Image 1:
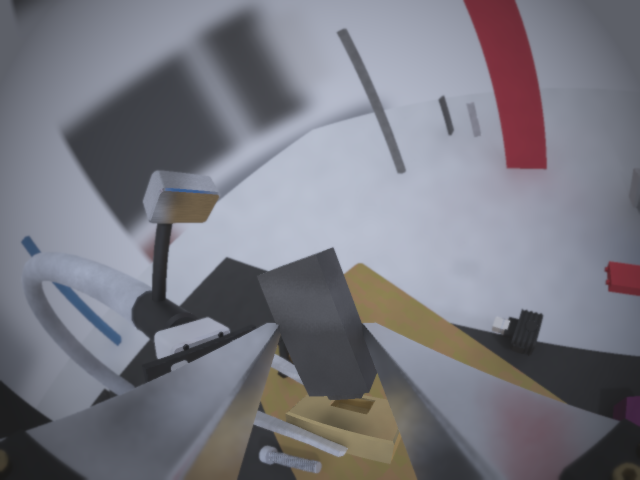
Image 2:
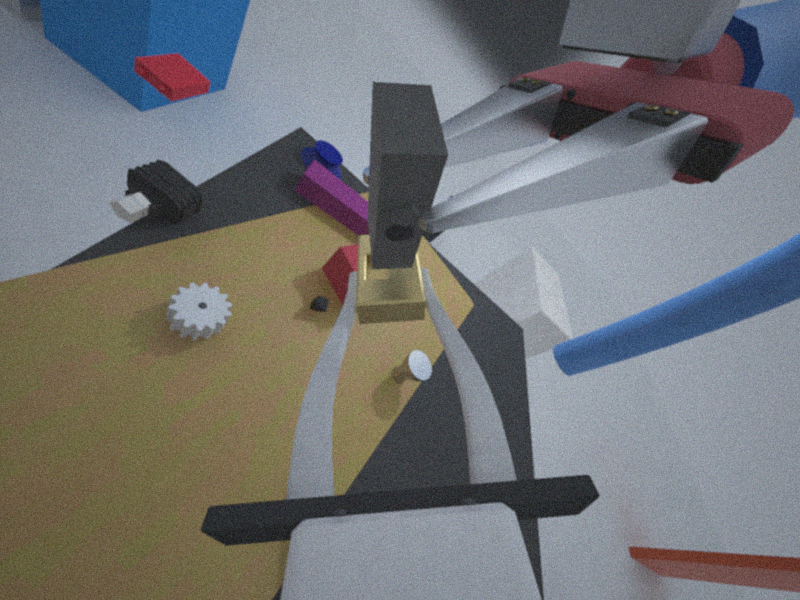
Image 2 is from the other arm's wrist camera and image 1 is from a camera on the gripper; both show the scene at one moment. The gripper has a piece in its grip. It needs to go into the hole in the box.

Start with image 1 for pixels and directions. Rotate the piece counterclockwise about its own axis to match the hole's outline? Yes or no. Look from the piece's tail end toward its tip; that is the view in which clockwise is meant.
No
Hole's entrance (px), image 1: (352, 403)

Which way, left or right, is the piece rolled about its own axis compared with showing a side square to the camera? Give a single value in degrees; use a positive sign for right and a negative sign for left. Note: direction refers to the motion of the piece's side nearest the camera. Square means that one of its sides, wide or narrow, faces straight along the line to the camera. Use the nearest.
-32
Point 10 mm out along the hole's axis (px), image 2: (375, 251)
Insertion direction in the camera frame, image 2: [0.02, 0.67, 0.74]
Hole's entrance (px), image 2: (377, 265)
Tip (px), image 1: (348, 393)
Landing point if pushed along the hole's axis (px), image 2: (388, 264)

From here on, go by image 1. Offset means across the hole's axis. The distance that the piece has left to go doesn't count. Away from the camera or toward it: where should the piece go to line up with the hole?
Away from it

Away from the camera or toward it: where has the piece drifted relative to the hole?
Toward it
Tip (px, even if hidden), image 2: (387, 248)

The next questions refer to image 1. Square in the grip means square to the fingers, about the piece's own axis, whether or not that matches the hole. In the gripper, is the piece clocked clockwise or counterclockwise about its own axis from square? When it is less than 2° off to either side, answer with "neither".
Clockwise

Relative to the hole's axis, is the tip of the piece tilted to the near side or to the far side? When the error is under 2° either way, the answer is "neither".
neither
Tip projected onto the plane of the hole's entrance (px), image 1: (348, 409)
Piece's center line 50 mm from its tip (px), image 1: (313, 308)
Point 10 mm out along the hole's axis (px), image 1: (353, 388)

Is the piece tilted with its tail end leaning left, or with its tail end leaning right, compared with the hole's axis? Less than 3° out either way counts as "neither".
Left

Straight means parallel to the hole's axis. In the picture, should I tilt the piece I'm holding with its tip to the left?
Yes
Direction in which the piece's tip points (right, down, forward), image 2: [-0.12, 0.40, 0.91]
